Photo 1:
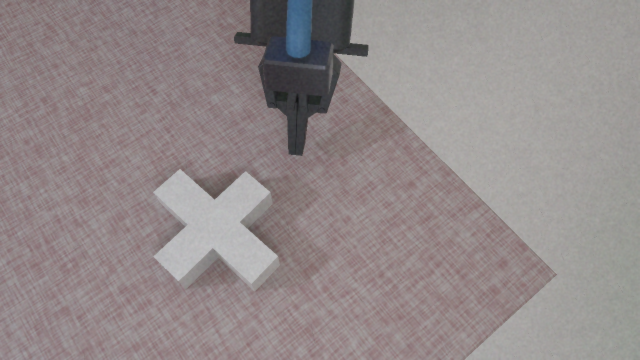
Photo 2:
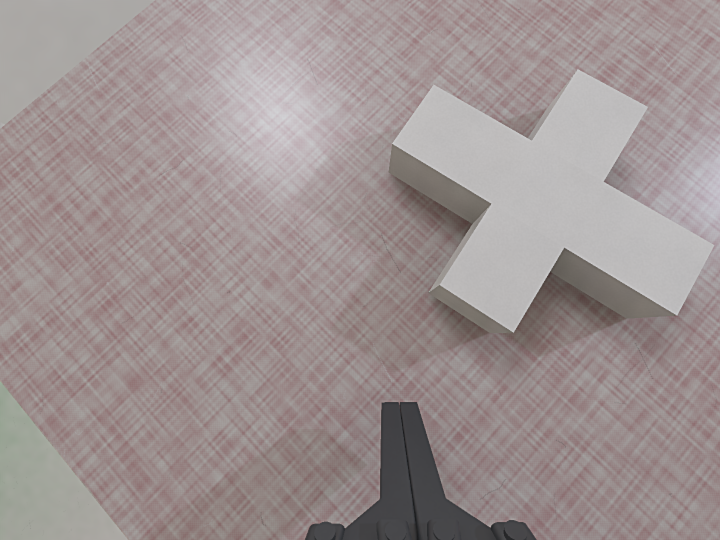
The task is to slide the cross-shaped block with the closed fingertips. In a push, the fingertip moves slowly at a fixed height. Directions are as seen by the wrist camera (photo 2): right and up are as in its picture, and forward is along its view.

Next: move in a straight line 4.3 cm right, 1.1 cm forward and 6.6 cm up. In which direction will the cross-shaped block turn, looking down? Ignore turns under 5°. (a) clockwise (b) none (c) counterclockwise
b

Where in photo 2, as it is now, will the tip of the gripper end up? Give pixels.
(511, 240)

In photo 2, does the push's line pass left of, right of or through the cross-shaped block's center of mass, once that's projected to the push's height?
Through it
